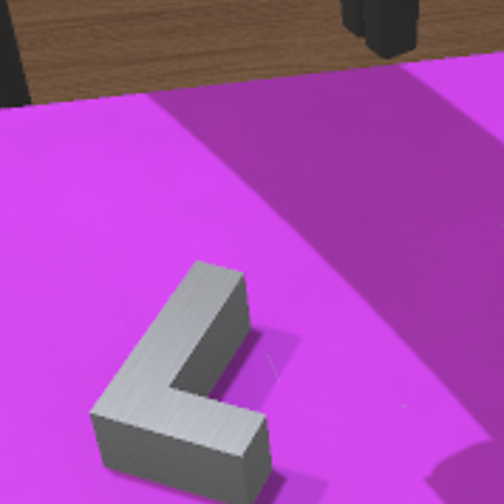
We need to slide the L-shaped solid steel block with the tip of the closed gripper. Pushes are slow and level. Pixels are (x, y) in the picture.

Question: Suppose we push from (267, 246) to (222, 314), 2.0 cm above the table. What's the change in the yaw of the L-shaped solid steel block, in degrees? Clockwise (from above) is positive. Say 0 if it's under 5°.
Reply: 0
